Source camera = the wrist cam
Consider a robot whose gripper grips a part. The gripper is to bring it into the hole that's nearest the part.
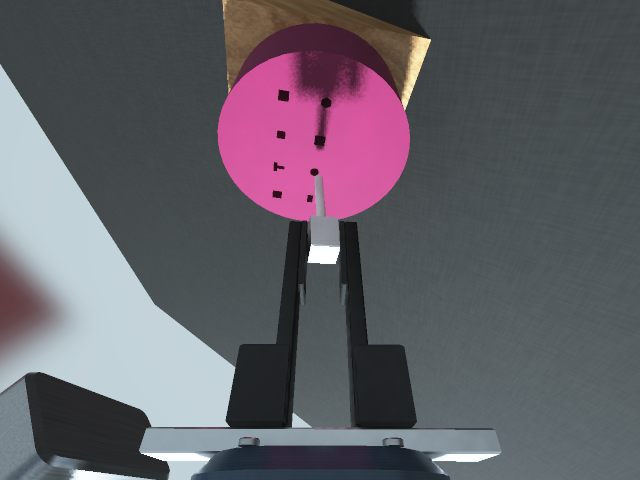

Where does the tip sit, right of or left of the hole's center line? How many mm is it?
2 mm right
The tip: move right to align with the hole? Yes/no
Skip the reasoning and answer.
no
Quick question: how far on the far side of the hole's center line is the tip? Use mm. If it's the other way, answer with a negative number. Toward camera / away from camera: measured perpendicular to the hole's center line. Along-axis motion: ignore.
-6
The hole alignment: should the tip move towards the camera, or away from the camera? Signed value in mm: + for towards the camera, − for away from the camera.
-6
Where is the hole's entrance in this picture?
(314, 172)
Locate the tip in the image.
(318, 177)
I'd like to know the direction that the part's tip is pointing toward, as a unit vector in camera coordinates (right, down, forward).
[-0.06, -0.75, 0.66]
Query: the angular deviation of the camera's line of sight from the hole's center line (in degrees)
36
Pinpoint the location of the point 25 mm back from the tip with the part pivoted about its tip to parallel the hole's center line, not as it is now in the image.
(317, 208)
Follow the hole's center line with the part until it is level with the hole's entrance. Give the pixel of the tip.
(318, 164)
